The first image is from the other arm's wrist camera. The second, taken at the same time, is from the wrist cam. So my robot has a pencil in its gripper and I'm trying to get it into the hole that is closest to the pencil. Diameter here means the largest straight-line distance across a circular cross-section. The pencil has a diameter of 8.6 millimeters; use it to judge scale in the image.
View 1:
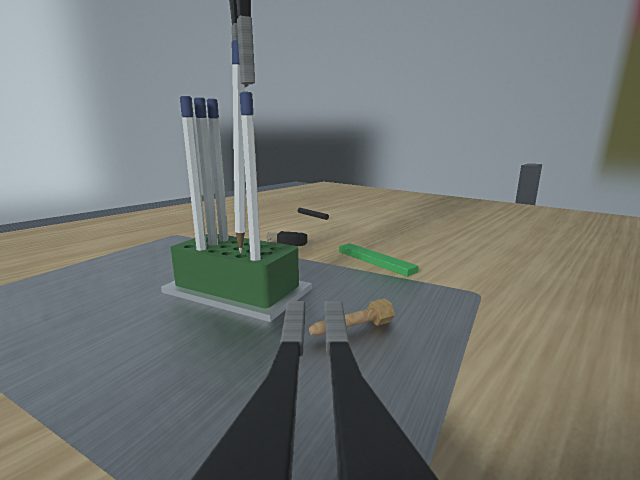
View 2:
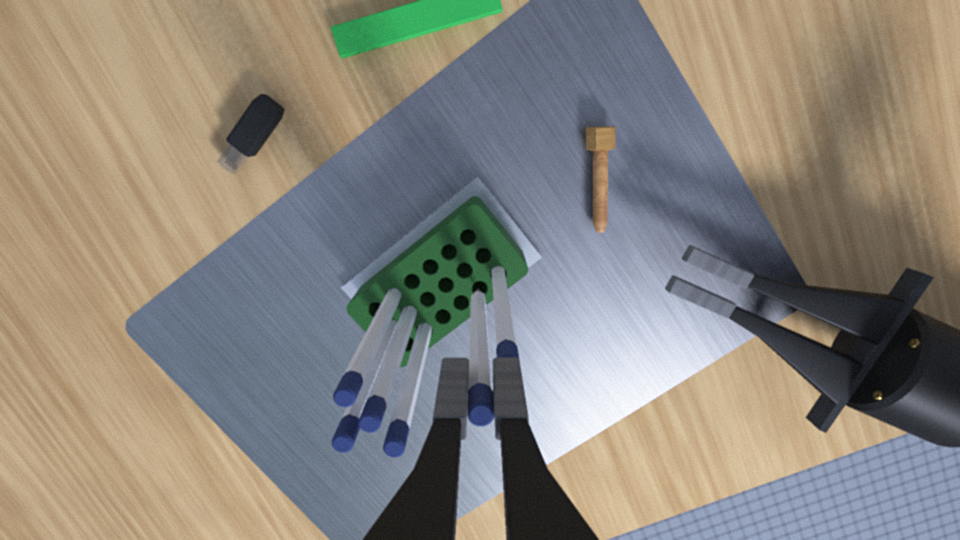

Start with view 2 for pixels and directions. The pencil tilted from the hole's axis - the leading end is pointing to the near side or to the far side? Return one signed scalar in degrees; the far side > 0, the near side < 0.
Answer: 3
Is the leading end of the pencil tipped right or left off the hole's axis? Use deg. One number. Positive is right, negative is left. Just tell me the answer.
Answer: -1
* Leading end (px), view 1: [240, 252]
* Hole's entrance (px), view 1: [241, 255]
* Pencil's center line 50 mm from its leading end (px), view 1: [239, 189]
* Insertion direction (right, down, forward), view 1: [0.01, 0.95, 0.30]
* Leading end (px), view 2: [478, 290]
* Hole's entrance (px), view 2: [479, 288]
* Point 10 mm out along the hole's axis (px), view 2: [479, 293]
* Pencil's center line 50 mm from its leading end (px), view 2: [478, 316]
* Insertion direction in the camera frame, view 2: [0.00, -0.28, 0.96]
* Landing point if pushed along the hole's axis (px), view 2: [478, 289]
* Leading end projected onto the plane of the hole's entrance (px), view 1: [240, 255]
